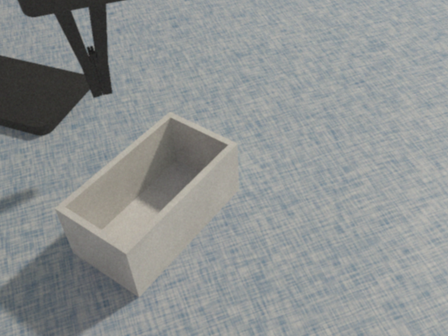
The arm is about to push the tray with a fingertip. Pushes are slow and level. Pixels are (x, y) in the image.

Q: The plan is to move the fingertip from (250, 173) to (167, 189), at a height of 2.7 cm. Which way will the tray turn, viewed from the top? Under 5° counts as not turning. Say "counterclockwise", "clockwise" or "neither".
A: counterclockwise
